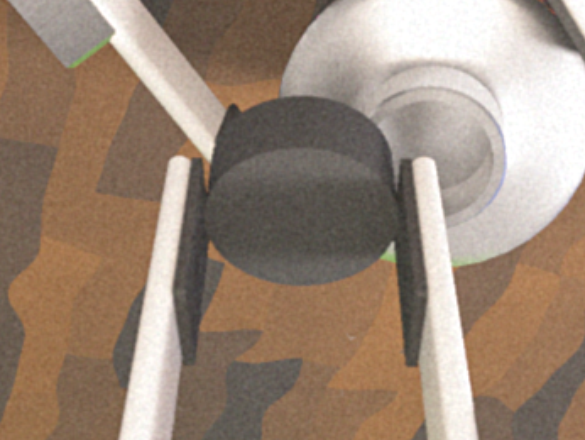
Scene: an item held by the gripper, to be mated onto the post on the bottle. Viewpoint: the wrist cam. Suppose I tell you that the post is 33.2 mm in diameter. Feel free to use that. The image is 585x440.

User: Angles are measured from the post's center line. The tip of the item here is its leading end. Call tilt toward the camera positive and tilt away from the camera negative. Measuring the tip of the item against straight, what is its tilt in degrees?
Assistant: +18°

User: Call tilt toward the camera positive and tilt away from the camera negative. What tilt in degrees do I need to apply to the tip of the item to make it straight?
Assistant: -18°

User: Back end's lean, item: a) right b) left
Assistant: a

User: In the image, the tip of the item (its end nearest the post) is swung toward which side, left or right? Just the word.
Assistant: left

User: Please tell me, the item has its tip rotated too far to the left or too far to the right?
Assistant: Too far to the left.

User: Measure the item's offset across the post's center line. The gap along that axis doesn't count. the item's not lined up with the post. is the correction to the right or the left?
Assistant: to the right

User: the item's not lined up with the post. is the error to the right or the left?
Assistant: to the left
